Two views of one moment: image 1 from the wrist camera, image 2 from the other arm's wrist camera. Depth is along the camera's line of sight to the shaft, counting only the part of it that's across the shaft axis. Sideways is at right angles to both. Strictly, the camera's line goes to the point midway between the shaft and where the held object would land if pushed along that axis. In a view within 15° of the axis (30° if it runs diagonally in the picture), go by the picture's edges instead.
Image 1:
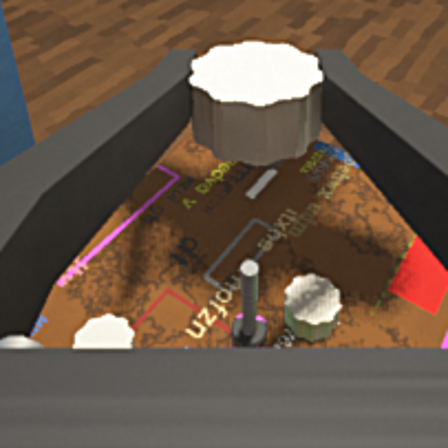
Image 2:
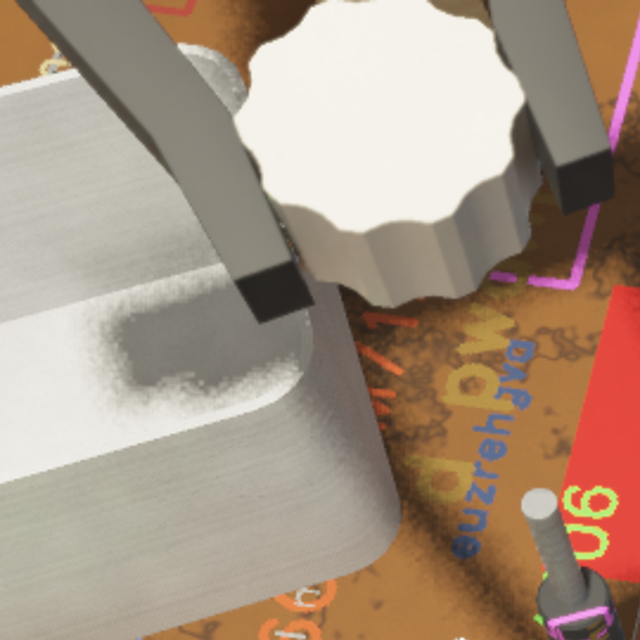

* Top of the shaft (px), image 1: (249, 268)
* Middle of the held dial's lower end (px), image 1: (256, 126)
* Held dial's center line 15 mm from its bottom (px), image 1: (256, 71)
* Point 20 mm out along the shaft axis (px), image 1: (249, 222)
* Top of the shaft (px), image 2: (539, 503)
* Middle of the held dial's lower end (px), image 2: (409, 192)
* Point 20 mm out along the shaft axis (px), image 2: (513, 431)
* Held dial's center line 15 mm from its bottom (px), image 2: (381, 111)
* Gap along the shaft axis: 62 mm
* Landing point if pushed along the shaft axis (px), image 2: (512, 466)
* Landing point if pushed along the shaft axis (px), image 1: (254, 290)
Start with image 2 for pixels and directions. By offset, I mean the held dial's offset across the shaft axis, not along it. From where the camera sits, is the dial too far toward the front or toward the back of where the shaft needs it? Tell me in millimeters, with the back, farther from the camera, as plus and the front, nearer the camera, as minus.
+8 mm
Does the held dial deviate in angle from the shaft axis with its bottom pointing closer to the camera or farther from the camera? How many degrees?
Farther, 6 degrees
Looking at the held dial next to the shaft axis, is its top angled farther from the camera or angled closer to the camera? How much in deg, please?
Closer, 6 degrees
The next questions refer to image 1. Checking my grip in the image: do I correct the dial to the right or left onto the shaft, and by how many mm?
Left, 1 mm
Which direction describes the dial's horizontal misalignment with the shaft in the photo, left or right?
Right
